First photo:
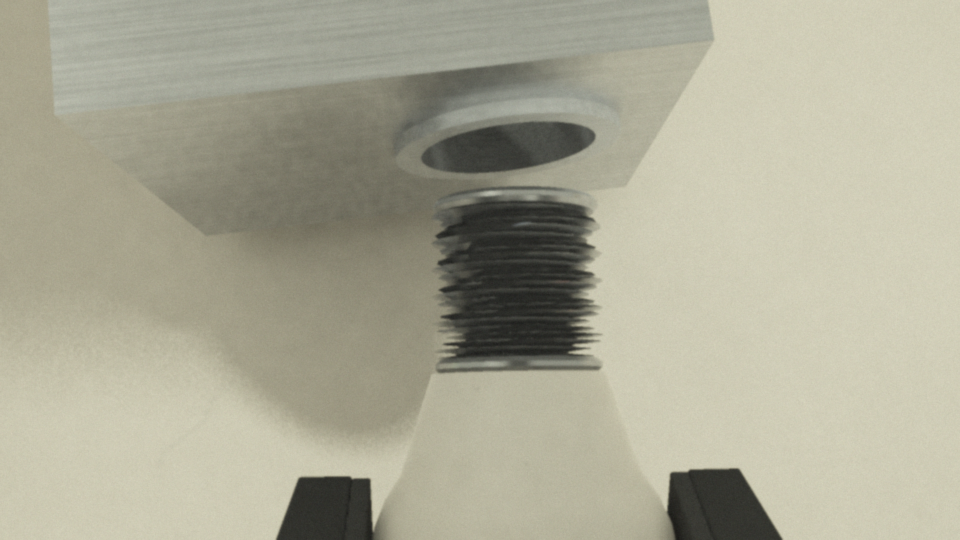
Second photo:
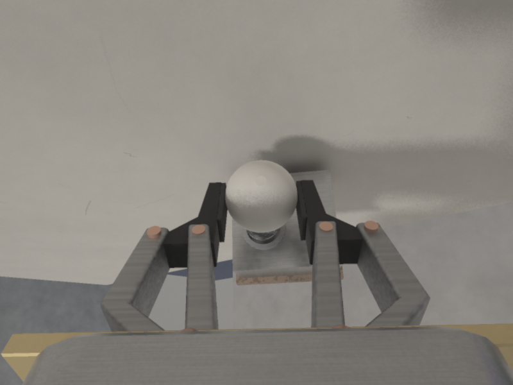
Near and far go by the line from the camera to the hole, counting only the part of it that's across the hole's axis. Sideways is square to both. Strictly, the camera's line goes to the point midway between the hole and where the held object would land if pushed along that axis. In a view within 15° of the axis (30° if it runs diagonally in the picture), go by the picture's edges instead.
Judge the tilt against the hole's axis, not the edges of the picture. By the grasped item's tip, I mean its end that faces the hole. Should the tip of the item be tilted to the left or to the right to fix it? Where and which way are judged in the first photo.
The tip should be tilted to the left.

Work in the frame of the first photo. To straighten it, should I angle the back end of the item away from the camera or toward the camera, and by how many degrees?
Toward the camera, 2 degrees

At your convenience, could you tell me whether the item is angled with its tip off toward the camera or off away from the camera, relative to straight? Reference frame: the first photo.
Toward
